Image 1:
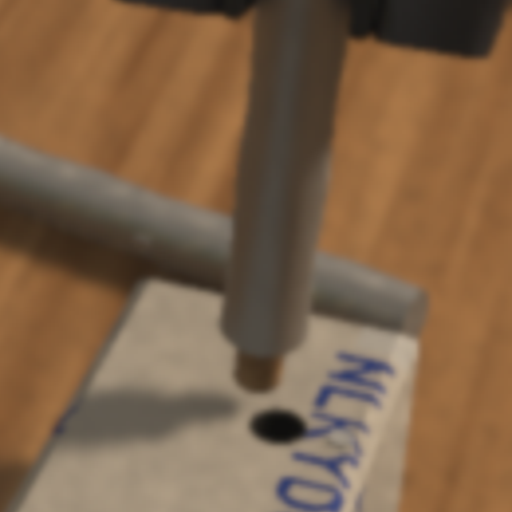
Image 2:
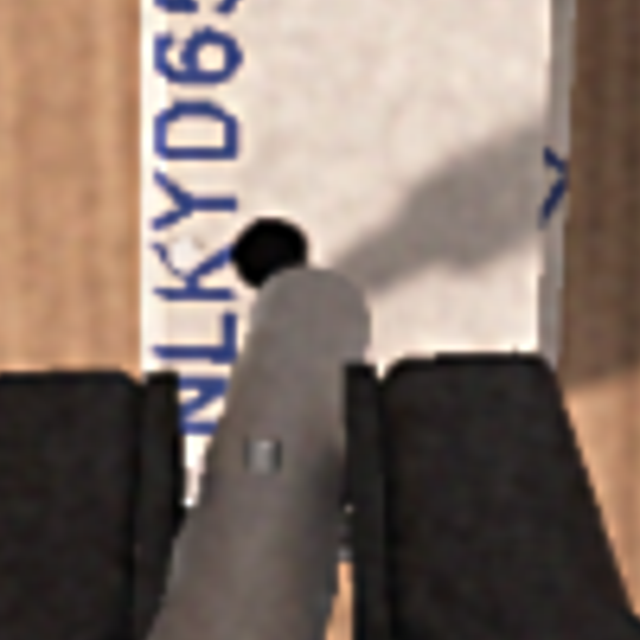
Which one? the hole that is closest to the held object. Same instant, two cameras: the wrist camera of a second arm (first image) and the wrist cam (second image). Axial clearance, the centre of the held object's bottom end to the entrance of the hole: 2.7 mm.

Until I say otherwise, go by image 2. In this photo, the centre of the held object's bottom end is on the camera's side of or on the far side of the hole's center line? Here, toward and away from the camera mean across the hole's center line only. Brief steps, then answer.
Image 2: leading end at (313, 305), hole at (271, 255)
Image 1: leading end at (257, 378), hole at (278, 426)
Let g be the gap along the axis, d the offset away from image 2's camera, and s the offset to the right in image 2
s ≈ 2.6 mm
In image 2 it looks 2.9 mm out along the axis: 0.29 g + 0.96 d - 0.02 s = 2.9
In image 1 it looks 3.9 mm out along the axis: 0.79 g + 0.6 d + 0.13 s = 3.9
Solving: g = 2.8 mm, d = 2.2 mm
Final answer: Far side
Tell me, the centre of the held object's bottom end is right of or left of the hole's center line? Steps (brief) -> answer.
Leading end at (313, 305), hole at (271, 255)
Gap along the axis ≈ 2.7 mm
Pushed straight in, it lands at (313, 291)
Its miss has a component of 42.9 px right
Scale that way ≈ 16.23 px/mm
Offset = 42.9 / 16.23 = 2.6 mm
Final answer: Right
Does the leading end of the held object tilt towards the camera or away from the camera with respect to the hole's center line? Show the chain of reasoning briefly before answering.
If it were straight, the held object would be seen about 18° from end-on
It's seen about 13° from end-on
Its rear end leans 18 - 13 = 5° towards the camera, so its leading end points away from the camera
Final answer: Away
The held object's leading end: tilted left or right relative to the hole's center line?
Right
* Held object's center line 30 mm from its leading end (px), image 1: (293, 89)
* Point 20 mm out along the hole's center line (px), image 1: (295, 227)
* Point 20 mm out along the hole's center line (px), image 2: (267, 360)
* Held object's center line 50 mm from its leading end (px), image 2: (258, 556)
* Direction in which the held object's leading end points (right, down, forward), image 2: [0.11, -0.21, 0.97]
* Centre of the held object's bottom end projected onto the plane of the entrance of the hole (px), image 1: (255, 403)
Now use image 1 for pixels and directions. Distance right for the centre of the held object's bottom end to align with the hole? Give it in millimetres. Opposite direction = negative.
2.1
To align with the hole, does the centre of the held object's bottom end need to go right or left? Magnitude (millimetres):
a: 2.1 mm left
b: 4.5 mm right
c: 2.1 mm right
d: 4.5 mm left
c
